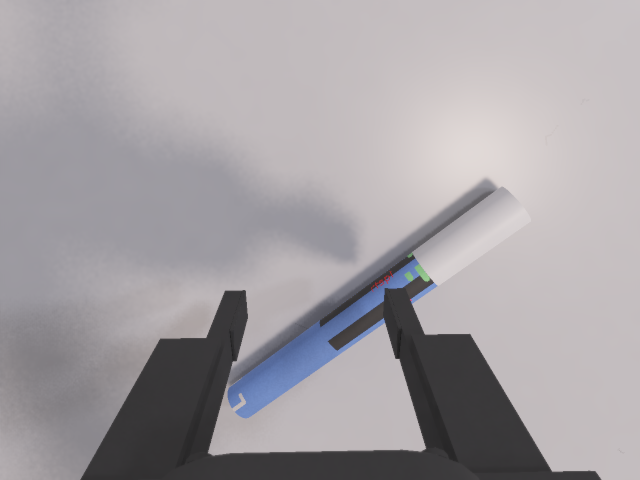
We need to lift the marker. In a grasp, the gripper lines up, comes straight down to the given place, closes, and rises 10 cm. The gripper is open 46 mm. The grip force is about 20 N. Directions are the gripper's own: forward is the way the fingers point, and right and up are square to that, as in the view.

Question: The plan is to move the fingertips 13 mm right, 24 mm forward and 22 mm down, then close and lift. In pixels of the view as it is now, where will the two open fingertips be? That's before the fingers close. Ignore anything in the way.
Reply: (290, 318) and (402, 316)

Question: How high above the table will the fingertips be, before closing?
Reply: 6 mm

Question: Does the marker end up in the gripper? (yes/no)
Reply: yes
